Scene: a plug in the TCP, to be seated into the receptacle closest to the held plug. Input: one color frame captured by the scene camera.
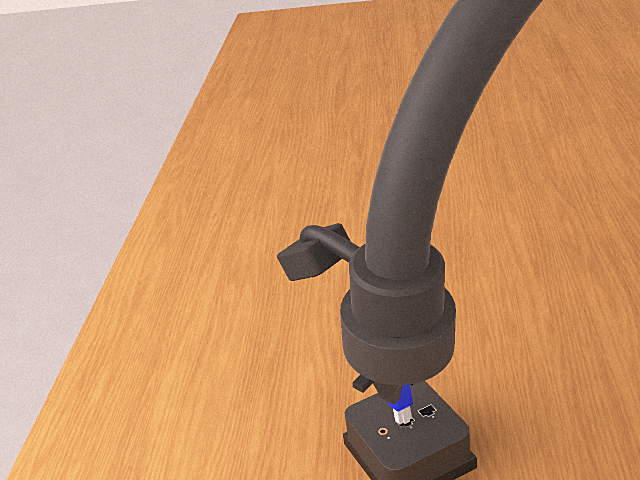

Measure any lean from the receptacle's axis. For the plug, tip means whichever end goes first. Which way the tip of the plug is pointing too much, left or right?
It points too much to the right.

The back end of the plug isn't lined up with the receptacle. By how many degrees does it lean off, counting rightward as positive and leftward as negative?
-4°

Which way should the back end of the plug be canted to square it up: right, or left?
It should be canted right.

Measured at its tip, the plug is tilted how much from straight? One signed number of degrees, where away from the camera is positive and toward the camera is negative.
-8°
